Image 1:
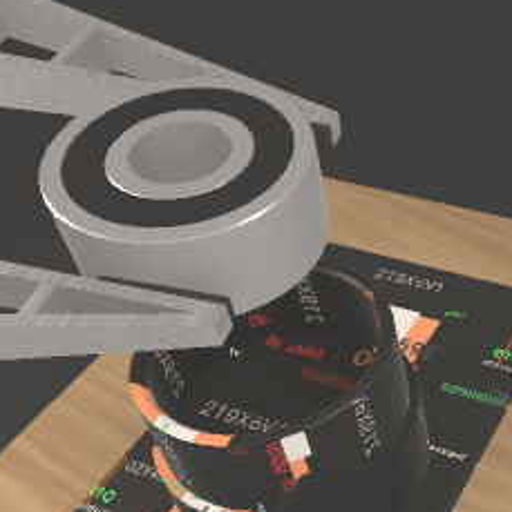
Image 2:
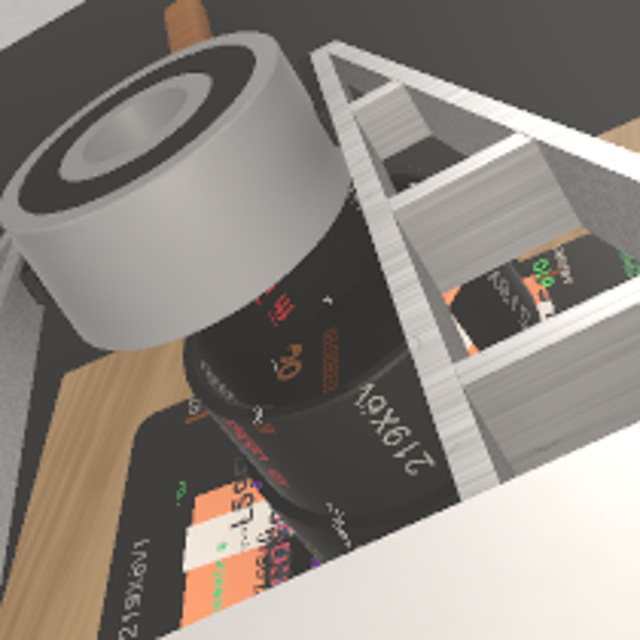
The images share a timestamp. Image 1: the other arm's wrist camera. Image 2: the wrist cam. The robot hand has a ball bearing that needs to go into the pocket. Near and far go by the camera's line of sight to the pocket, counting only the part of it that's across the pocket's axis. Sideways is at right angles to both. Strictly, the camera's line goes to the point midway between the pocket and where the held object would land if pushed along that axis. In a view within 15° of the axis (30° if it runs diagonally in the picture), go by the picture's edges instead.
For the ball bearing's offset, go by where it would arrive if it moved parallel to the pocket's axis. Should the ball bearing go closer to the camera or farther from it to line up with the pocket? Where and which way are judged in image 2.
Farther
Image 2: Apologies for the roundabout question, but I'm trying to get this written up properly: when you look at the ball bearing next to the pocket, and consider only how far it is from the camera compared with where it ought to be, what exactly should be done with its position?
Move it farther from the camera
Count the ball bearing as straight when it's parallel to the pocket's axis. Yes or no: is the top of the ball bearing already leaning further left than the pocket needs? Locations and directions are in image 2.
no
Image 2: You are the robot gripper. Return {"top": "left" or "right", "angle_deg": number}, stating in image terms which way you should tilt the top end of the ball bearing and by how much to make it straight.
{"top": "left", "angle_deg": 4.8}
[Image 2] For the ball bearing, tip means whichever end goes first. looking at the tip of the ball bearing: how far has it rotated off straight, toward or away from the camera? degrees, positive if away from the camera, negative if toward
-3.8°
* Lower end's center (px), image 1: (207, 233)
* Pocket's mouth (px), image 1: (264, 342)
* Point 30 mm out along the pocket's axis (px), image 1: (218, 213)
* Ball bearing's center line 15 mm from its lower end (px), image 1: (185, 167)
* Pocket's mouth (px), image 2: (318, 281)
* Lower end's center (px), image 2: (207, 236)
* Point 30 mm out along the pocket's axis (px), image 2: (198, 126)
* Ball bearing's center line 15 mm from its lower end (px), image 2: (147, 145)
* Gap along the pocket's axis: 0.0197 m
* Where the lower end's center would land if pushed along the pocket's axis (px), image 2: (289, 338)
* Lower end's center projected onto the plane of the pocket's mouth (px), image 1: (237, 314)
